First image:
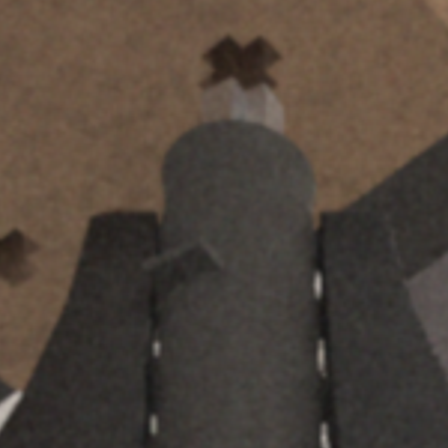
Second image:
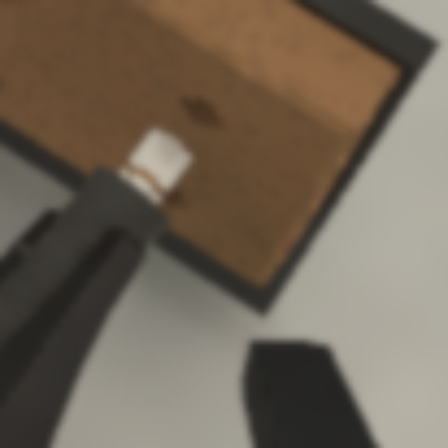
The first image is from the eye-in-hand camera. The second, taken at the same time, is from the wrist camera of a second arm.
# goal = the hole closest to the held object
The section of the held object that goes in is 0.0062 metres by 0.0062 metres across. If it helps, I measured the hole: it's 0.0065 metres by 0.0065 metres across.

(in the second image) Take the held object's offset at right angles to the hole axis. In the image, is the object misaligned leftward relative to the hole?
Yes

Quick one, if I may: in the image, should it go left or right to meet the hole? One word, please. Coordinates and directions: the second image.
right

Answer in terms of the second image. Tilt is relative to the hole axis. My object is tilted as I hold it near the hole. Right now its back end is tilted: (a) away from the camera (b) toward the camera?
a

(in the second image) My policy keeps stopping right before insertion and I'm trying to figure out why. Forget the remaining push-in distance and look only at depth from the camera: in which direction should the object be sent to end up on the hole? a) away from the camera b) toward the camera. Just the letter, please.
b
